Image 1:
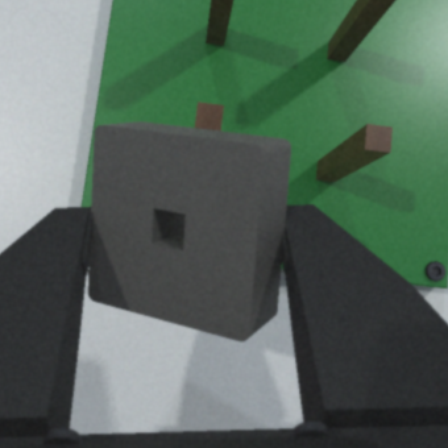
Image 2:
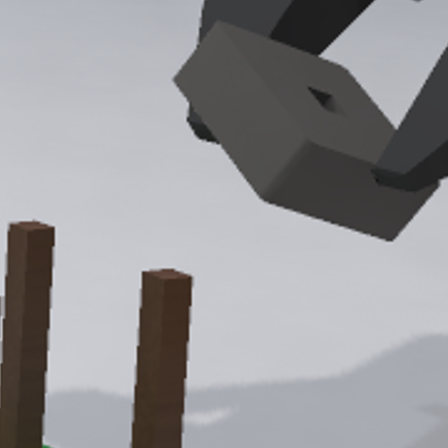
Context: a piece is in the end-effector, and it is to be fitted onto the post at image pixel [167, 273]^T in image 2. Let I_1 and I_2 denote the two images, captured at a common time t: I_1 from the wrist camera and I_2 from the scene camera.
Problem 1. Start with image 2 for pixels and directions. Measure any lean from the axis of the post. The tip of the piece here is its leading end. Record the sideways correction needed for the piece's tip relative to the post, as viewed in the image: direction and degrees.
Right, 32°

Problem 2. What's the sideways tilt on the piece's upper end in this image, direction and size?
Right, 32°

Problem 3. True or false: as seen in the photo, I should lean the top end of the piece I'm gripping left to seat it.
True

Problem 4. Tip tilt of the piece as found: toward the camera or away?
As found, the tip is tilted 11° away from the camera.

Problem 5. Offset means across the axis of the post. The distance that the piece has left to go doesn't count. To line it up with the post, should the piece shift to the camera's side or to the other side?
the camera's side

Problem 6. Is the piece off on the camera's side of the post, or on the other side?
the other side

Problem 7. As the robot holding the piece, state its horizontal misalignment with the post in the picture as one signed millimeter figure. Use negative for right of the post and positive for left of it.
-20 mm

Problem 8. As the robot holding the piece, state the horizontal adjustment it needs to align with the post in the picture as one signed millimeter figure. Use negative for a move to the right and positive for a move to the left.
+20 mm

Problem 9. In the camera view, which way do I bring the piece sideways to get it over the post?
To the left

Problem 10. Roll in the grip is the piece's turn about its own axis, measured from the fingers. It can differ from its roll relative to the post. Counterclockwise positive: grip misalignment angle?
-5°

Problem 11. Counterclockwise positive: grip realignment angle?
+5°
